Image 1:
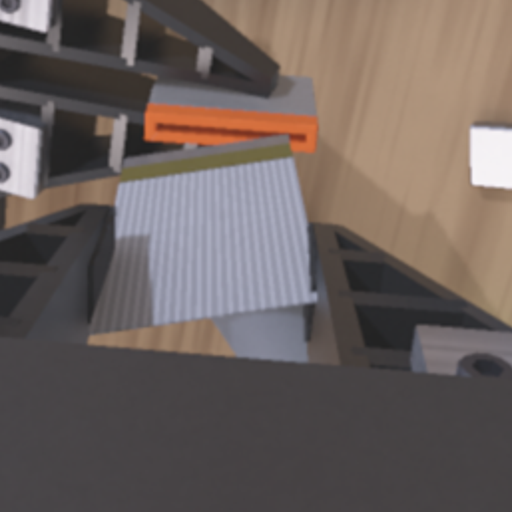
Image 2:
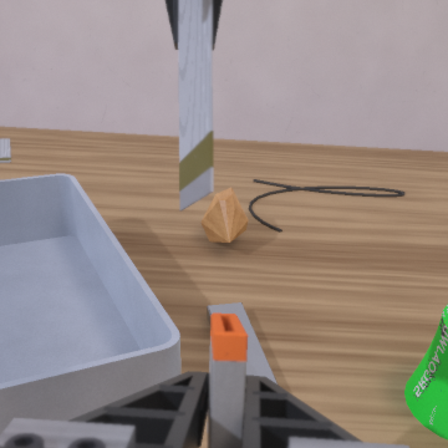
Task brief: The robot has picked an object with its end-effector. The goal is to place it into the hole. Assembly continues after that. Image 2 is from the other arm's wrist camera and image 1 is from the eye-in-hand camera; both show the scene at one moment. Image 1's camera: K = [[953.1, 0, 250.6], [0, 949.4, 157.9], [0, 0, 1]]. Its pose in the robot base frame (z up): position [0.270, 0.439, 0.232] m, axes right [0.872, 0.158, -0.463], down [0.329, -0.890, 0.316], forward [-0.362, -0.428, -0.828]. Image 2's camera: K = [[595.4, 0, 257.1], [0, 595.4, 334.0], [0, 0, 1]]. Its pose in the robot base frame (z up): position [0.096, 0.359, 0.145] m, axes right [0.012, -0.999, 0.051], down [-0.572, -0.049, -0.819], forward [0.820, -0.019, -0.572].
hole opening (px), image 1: x=231, y=133
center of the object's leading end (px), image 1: x=206, y=147
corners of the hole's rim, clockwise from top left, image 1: x=155, y=123, x=307, y=135, x=306, y=143, x=155, y=131
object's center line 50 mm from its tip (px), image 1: x=206, y=302
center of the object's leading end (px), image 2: x=194, y=202
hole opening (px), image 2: x=227, y=321
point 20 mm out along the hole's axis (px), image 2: x=231, y=222
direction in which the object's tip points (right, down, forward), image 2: [0.00, 1.00, 0.09]
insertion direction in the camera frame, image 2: [-0.05, 0.99, 0.14]
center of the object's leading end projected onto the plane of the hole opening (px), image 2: x=190, y=322
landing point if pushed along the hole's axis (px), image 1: x=213, y=96
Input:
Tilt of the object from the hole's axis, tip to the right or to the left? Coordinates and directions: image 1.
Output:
left
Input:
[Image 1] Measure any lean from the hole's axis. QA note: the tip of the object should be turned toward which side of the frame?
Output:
Right
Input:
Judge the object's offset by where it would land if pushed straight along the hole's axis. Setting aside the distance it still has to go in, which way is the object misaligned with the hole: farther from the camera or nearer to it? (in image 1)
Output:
Nearer
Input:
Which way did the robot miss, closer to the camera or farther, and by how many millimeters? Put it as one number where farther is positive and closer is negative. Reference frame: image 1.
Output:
-7.3 mm
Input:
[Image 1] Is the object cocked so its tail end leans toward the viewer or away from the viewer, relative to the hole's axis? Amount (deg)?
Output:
toward, 3°
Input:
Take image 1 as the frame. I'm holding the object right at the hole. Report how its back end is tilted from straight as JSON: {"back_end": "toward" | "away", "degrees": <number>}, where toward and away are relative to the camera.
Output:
{"back_end": "toward", "degrees": 3}
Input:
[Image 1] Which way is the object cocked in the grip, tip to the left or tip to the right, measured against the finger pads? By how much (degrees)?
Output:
left, 4°
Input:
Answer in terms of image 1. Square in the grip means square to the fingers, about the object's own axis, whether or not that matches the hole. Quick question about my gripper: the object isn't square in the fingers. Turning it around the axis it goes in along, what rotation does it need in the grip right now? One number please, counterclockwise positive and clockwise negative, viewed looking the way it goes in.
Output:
-13°
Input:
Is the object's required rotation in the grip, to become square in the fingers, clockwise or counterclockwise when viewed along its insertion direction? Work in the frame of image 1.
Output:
Clockwise
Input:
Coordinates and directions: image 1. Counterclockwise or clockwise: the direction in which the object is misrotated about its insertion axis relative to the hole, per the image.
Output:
counterclockwise
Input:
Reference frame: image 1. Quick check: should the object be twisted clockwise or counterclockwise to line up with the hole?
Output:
clockwise
